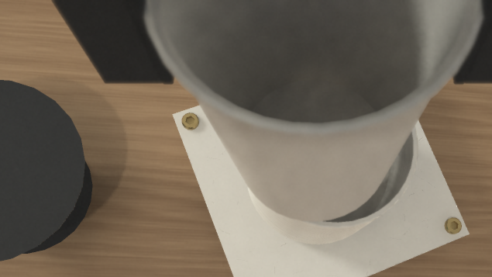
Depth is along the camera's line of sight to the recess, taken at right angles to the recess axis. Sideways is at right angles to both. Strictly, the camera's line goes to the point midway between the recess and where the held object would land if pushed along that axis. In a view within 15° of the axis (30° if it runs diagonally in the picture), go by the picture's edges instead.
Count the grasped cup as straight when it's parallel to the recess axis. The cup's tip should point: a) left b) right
a

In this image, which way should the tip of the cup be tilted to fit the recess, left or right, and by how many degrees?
Left, 8 degrees

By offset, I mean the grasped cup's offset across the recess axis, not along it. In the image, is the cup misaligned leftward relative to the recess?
Yes

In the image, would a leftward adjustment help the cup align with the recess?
No

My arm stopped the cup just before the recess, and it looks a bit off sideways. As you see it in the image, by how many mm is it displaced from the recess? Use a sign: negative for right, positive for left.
+5 mm

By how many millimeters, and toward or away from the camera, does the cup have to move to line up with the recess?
7 mm away from the camera.
